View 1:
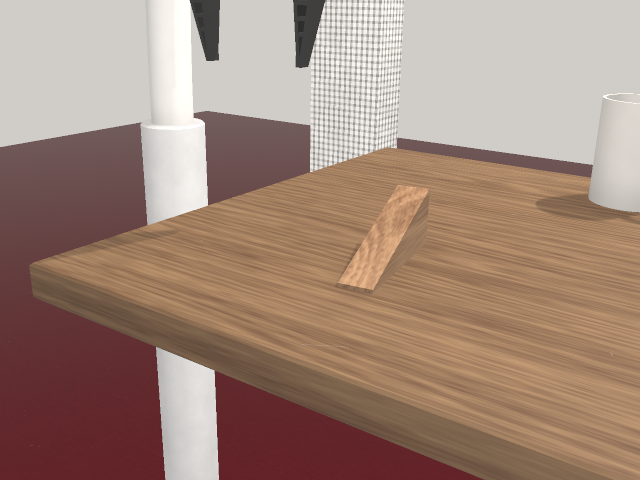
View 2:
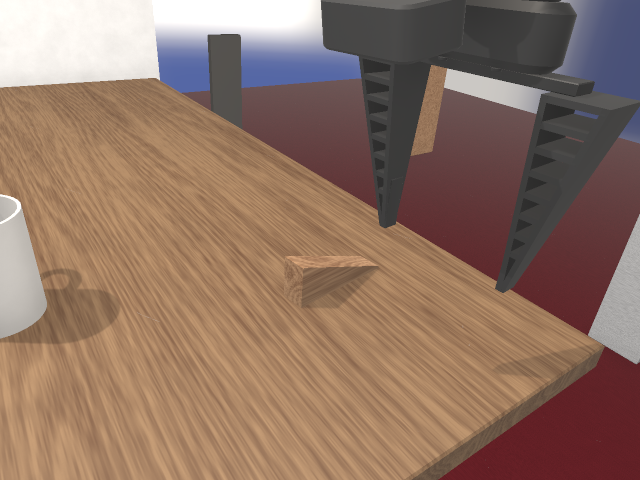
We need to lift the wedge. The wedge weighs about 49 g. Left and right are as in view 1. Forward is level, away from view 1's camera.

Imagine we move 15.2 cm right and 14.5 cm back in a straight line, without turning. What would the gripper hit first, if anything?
Nothing
